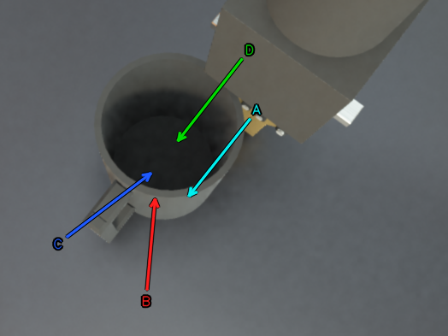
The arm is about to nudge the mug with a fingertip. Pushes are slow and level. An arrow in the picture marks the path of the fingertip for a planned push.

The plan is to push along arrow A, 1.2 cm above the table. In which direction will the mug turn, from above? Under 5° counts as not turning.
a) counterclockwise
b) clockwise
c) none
b
